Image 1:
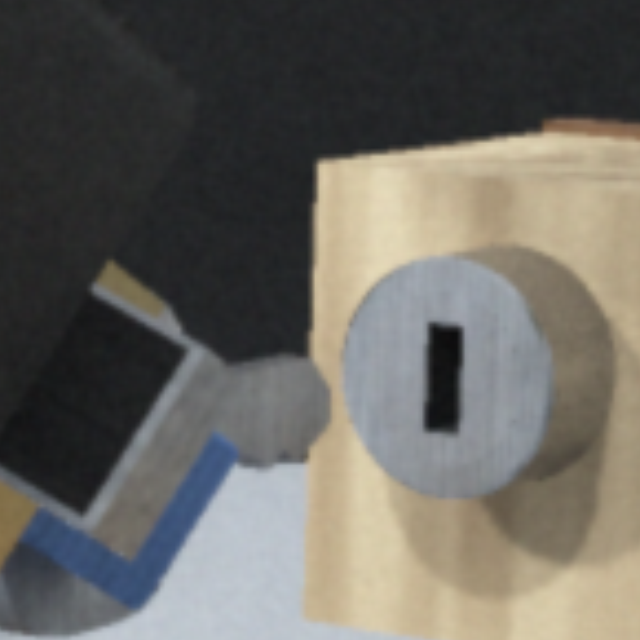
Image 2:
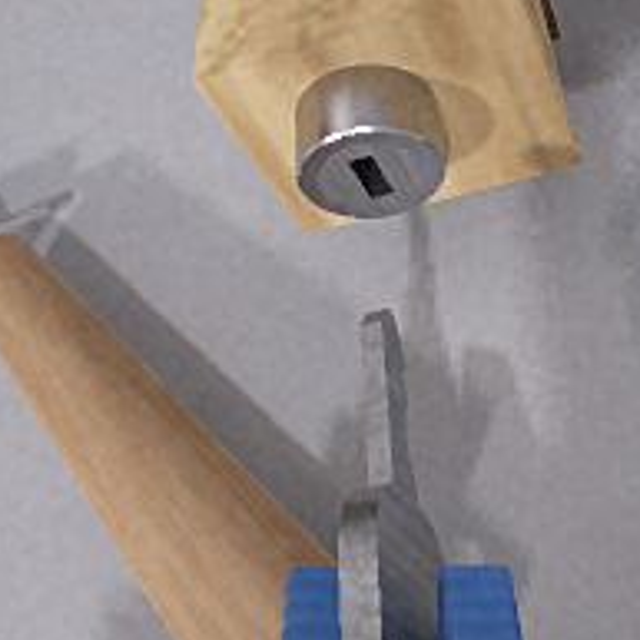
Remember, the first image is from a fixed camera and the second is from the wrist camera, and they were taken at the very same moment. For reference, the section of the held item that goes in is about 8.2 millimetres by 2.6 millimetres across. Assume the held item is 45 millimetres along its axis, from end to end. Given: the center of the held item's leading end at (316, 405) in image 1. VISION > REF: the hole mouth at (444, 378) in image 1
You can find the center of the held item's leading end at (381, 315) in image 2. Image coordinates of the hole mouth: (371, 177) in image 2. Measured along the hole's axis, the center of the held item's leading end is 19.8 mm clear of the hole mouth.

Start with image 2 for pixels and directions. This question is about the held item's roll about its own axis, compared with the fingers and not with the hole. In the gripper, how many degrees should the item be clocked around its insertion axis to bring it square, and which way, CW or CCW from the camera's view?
20° CW
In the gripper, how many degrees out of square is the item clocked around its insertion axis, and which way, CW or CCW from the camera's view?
20° CCW
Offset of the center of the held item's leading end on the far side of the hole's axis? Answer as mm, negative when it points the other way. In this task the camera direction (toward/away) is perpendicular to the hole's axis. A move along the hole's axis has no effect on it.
0
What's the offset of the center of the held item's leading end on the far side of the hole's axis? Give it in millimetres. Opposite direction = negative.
0
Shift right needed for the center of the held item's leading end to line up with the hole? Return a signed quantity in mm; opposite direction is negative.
0
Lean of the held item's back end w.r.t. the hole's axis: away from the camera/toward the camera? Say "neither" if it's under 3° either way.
neither
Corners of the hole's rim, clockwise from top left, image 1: (428, 321), (464, 326), (459, 435), (423, 431)
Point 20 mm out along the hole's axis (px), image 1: (315, 407)
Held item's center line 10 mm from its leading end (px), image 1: (247, 421)
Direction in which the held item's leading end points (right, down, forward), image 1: [0.50, -0.14, 0.86]
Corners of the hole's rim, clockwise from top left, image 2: (347, 161), (371, 154), (394, 192), (371, 198)
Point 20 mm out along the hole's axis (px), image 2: (381, 317)
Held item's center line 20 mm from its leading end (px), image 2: (394, 494)
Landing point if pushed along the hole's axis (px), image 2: (371, 176)
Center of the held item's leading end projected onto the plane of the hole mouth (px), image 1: (444, 377)
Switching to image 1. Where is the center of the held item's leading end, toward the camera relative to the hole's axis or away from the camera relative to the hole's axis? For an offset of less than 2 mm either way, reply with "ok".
ok
